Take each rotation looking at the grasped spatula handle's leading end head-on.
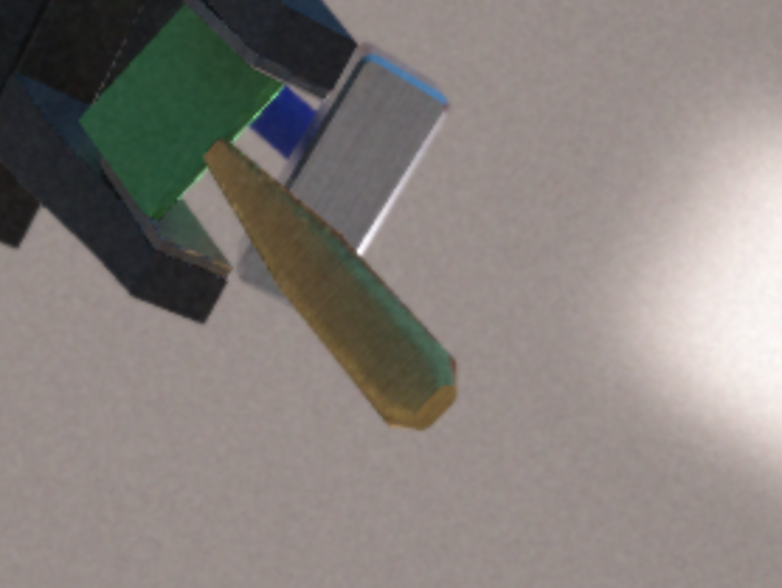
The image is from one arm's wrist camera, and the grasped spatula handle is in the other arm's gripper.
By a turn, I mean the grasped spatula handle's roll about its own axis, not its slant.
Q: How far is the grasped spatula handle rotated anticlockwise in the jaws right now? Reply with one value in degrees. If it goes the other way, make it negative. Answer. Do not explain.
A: -16
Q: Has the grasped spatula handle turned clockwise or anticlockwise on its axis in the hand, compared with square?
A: clockwise
